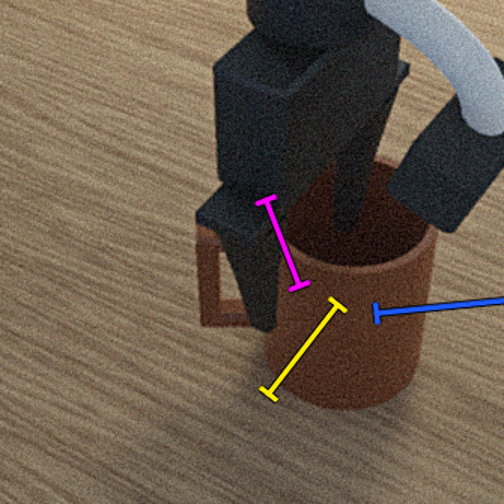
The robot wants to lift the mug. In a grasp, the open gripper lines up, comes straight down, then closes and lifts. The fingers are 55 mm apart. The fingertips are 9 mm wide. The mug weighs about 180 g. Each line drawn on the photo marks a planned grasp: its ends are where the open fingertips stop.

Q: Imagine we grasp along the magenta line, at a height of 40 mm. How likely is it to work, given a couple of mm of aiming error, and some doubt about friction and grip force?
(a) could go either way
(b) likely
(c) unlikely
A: b
